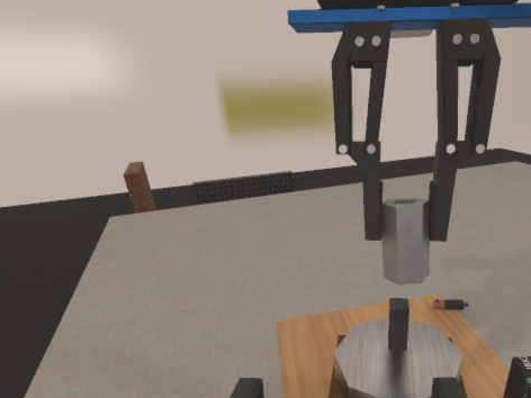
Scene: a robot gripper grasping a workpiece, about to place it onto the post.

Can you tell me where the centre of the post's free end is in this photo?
(399, 302)
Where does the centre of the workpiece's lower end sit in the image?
(406, 276)
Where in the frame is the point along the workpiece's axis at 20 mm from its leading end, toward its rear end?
(405, 245)
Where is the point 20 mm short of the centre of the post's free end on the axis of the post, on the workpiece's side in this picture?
(400, 275)
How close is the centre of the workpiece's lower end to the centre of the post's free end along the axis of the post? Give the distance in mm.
20.1 mm
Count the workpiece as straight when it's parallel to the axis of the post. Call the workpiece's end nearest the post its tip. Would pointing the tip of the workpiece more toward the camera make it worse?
Yes
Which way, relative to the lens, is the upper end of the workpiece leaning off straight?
Away from the lens
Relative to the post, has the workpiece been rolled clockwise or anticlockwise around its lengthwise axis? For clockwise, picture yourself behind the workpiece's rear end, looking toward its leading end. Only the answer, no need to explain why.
Clockwise
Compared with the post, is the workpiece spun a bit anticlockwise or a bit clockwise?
clockwise
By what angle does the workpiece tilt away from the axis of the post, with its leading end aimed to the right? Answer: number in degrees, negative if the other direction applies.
4
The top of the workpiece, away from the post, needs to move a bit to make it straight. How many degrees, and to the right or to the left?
4° to the right
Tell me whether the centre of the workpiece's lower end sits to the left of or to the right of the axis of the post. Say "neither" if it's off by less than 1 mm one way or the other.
Right
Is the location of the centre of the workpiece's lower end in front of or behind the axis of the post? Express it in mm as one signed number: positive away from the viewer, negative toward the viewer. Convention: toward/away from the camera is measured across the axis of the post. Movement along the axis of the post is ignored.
-0.6
